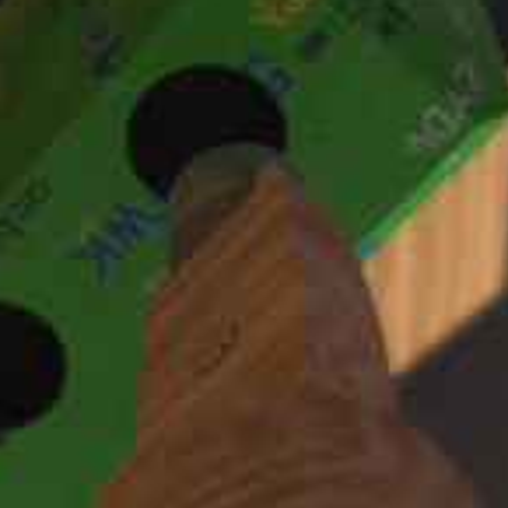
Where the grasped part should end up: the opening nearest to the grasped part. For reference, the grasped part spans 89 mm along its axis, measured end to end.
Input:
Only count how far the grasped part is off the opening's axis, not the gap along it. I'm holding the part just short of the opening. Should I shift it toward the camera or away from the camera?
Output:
I should shift it toward the camera.
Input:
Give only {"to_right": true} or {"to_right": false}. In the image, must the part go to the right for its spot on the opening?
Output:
{"to_right": false}
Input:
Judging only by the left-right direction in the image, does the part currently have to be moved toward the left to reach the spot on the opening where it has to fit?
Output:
Yes
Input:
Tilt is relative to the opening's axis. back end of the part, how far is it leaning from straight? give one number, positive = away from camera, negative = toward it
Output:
-4°
